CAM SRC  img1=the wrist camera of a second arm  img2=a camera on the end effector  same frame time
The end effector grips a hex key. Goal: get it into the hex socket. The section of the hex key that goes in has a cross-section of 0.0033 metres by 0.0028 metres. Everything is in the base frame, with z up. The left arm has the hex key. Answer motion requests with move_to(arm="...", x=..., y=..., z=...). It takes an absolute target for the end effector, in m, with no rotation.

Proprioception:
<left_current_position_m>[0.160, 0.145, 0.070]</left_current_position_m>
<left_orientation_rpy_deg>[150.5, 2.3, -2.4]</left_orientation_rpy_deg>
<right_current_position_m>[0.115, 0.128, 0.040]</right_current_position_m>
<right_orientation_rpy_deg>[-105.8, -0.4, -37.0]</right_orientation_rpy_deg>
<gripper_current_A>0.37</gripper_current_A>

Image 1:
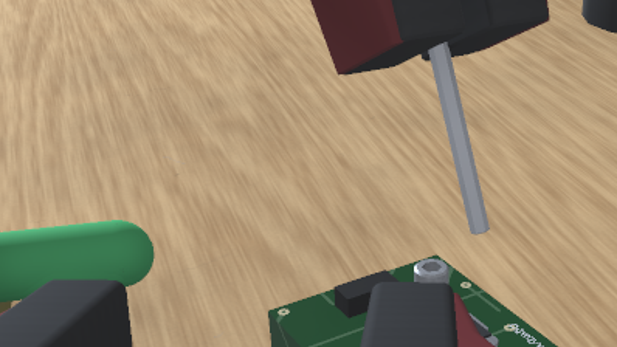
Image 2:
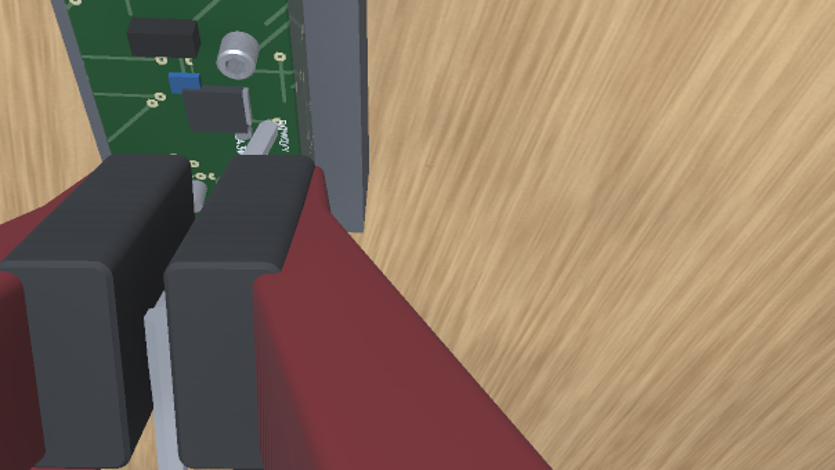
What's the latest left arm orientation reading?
[150.5, 2.3, -2.4]
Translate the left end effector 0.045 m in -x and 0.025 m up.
move_to(arm="left", x=0.115, y=0.145, z=0.095)
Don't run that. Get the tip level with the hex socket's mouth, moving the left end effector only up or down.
move_to(arm="left", x=0.160, y=0.145, z=0.062)
